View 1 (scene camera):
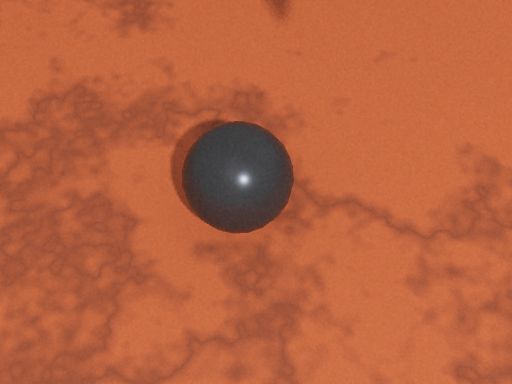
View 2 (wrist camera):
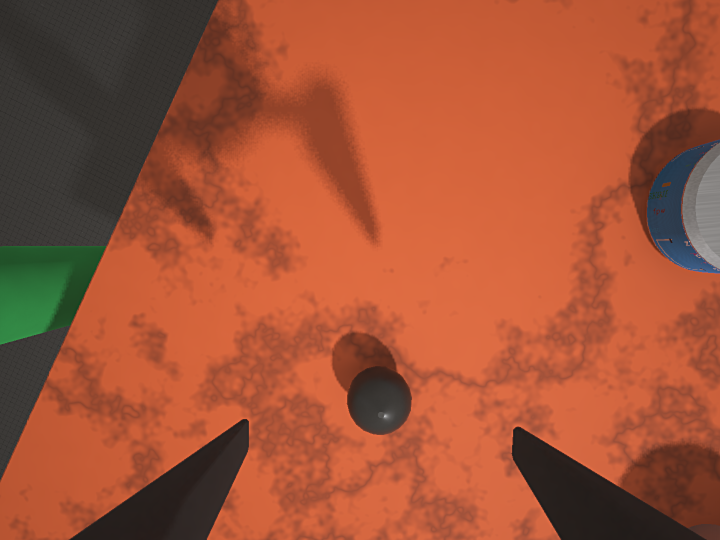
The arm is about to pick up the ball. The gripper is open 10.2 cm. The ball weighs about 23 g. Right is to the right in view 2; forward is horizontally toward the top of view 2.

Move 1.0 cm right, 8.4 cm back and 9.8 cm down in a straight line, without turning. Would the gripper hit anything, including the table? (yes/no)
no
